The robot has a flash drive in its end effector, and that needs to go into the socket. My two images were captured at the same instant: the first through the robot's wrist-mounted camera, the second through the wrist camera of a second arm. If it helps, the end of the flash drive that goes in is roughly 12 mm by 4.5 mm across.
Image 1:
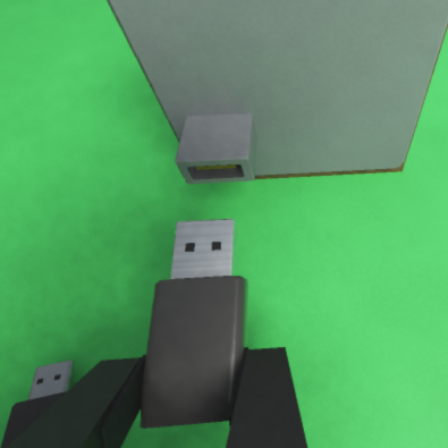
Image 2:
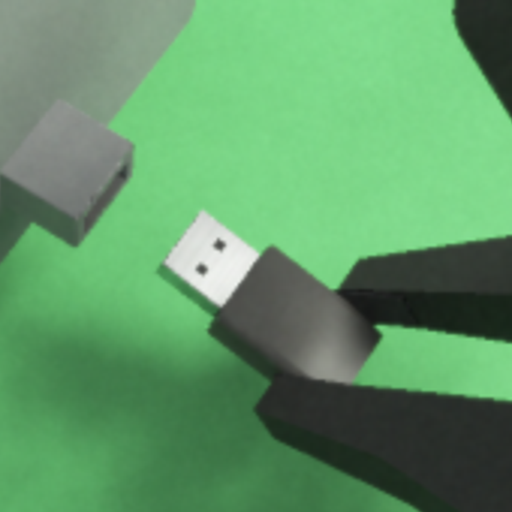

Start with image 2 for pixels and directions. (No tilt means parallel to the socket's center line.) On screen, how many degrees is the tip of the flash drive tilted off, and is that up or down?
6°, up

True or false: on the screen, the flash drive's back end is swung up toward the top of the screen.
False

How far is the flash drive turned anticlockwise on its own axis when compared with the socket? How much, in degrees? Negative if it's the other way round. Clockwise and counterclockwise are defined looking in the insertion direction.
-2

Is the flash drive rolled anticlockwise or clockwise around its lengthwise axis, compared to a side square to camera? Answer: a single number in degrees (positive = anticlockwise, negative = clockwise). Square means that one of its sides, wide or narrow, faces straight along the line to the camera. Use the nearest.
-28

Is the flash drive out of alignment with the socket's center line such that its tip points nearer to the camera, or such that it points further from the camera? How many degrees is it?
Nearer, 12 deg

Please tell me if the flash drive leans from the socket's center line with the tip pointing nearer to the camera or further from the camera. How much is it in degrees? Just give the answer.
Nearer, 12 deg

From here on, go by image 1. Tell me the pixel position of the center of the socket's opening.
(216, 172)

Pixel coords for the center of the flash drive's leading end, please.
(208, 222)

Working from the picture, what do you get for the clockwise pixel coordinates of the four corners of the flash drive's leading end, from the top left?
(176, 220), (234, 218), (238, 223), (183, 226)

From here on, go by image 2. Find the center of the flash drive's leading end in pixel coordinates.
(178, 240)

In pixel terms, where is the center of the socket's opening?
(106, 197)

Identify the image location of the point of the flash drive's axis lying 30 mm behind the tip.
(325, 354)

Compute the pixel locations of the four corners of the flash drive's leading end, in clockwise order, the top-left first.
(202, 208), (194, 219), (154, 273), (161, 262)

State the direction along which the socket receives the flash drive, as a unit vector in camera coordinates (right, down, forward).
[-0.83, -0.54, 0.13]

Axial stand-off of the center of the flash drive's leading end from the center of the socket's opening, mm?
13.9 mm

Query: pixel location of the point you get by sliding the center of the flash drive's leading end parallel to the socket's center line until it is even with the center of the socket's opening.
(106, 196)

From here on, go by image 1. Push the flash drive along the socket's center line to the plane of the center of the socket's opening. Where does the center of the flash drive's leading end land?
(216, 171)

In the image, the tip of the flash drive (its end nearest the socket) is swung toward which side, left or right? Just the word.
left

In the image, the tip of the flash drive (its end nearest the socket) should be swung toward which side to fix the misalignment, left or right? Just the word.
right
